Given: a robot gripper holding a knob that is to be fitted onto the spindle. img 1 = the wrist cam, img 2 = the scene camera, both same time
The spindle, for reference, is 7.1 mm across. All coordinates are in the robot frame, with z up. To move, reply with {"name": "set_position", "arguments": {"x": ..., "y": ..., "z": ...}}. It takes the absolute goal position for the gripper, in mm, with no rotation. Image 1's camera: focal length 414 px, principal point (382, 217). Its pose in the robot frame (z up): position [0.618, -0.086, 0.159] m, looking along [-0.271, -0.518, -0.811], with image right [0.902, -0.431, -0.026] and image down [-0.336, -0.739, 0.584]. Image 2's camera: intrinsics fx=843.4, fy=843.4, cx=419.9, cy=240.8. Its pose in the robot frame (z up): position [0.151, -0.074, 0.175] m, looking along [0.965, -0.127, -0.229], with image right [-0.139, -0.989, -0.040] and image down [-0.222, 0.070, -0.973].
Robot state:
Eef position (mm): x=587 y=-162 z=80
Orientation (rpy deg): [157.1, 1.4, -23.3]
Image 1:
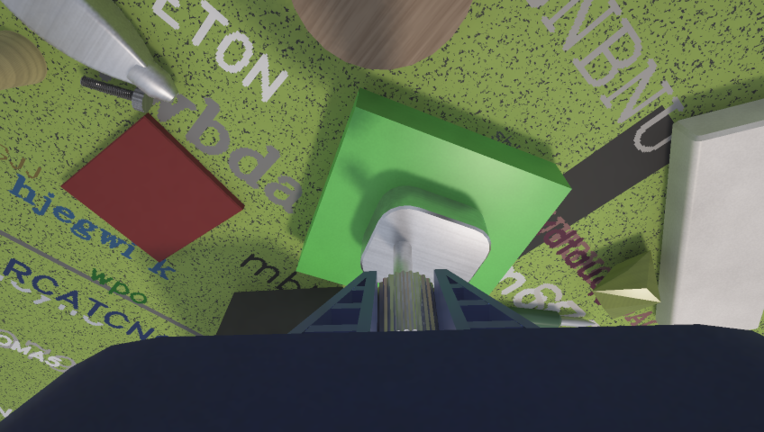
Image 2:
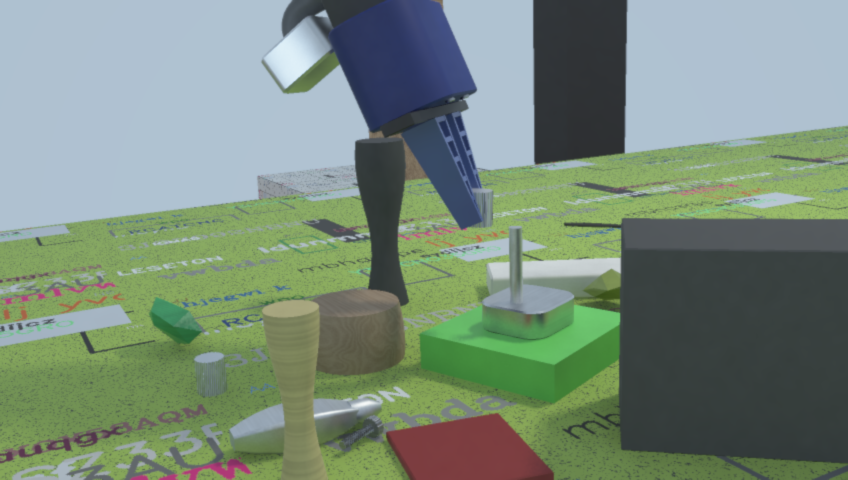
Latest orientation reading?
[157.1, 1.4, -23.3]
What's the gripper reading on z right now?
80 mm
